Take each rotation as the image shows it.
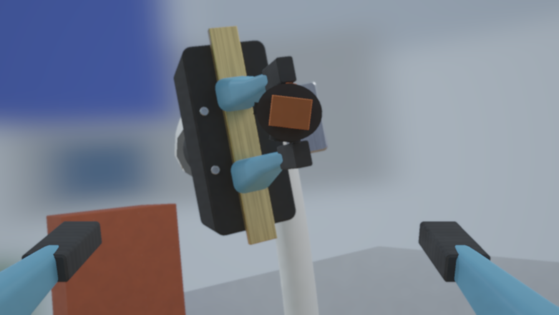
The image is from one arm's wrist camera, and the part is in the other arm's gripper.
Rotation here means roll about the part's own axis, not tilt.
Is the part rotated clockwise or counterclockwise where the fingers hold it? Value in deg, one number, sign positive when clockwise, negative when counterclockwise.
17.4
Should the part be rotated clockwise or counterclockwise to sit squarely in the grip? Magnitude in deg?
counterclockwise, 17.4°
